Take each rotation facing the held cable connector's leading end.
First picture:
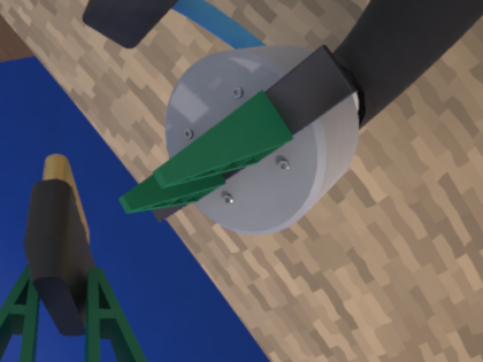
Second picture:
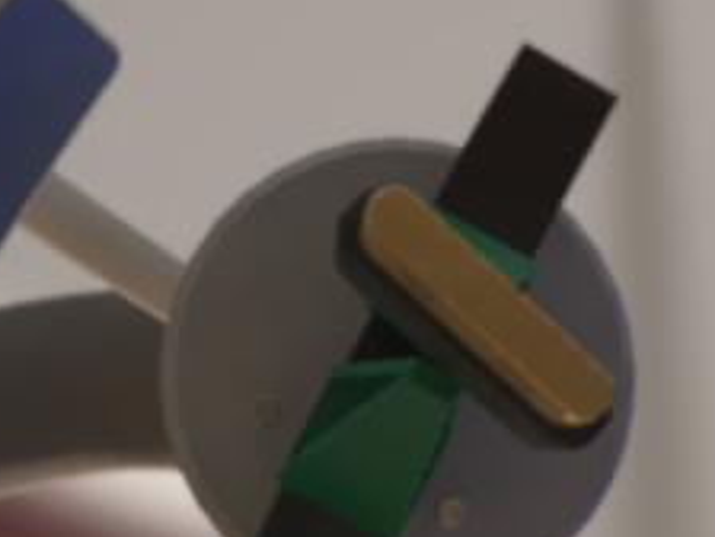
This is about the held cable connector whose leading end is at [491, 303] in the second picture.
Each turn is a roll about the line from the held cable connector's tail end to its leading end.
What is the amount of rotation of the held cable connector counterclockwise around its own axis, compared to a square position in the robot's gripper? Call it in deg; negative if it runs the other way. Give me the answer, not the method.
-14.5
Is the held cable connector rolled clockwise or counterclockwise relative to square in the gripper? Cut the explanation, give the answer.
clockwise
